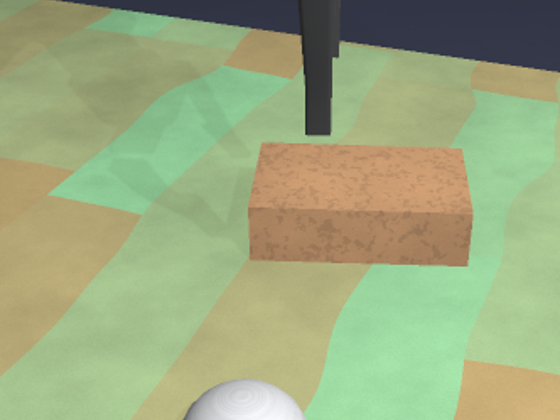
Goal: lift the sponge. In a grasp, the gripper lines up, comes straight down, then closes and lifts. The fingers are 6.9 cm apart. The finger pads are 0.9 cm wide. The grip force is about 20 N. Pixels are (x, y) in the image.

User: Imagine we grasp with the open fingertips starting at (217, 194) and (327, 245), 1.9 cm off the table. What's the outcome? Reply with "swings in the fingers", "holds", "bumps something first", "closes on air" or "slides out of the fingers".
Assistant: slides out of the fingers
